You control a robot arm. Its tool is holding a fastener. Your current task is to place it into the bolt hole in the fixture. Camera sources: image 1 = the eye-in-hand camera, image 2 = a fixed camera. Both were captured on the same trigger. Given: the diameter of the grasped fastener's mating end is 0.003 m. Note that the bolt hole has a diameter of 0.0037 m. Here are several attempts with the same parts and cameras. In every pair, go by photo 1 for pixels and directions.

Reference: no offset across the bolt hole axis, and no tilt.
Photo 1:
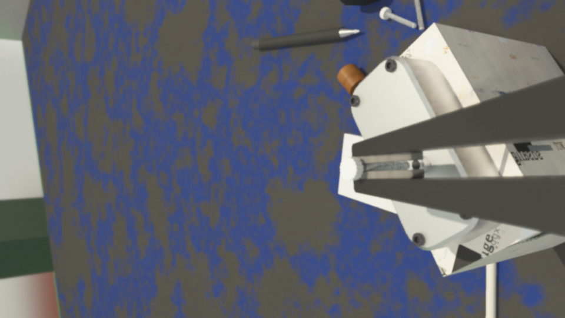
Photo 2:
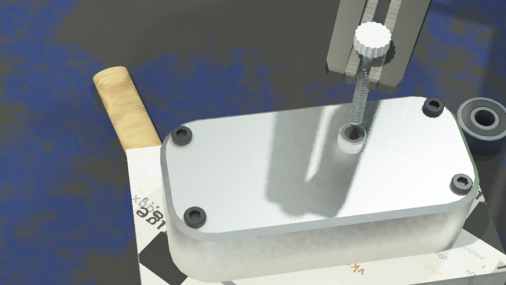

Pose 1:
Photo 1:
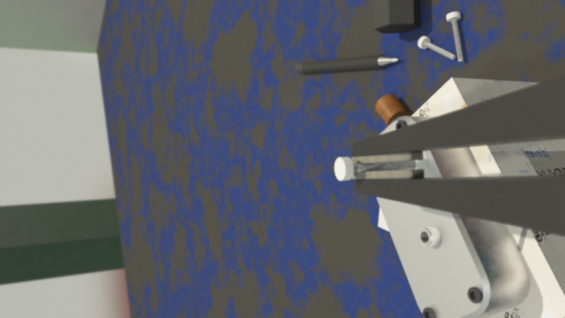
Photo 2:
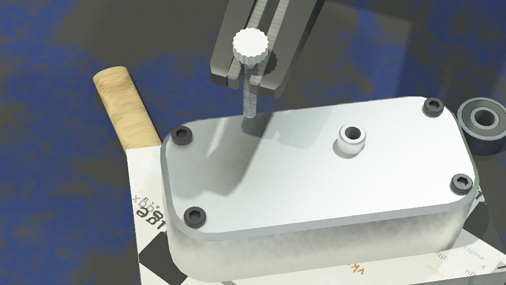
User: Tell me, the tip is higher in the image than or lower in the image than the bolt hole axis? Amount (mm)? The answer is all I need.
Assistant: 23.7 mm higher
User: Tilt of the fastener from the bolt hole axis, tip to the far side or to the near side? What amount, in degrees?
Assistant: 7° to the near side
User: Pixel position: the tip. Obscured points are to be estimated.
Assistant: (414, 164)
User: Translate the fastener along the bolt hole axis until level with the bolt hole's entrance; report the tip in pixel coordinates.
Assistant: (414, 164)

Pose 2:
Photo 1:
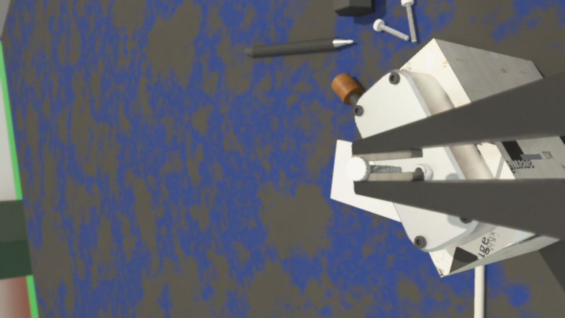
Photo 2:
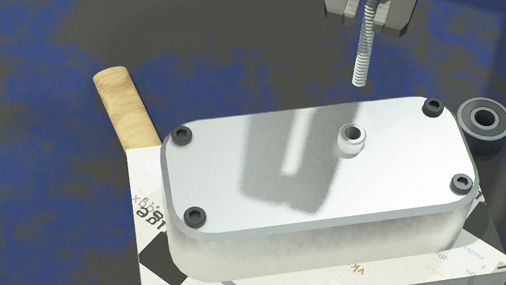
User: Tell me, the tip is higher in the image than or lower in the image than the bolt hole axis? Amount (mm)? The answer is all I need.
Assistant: 1.1 mm higher
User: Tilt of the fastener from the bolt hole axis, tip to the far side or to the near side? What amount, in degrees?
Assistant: 10° to the far side
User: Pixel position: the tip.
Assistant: (398, 170)
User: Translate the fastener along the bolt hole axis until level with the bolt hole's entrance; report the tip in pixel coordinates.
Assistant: (423, 168)

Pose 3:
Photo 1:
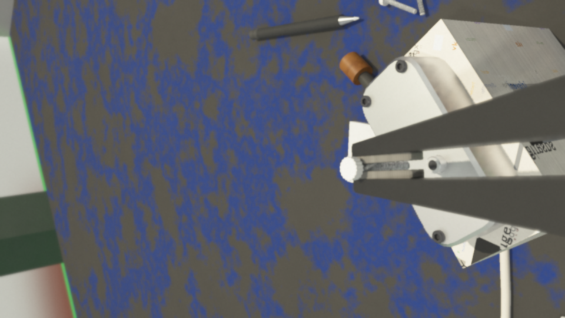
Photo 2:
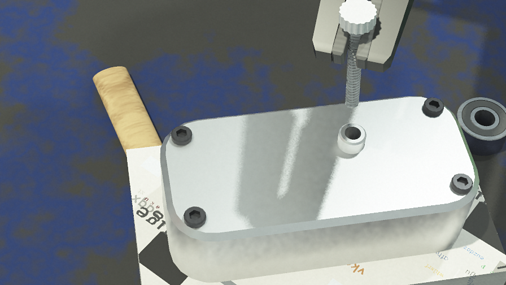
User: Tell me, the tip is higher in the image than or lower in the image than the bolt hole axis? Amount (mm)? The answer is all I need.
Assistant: 1.5 mm higher
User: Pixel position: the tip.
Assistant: (406, 165)
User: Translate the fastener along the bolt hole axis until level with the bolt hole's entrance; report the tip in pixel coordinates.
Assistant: (428, 161)
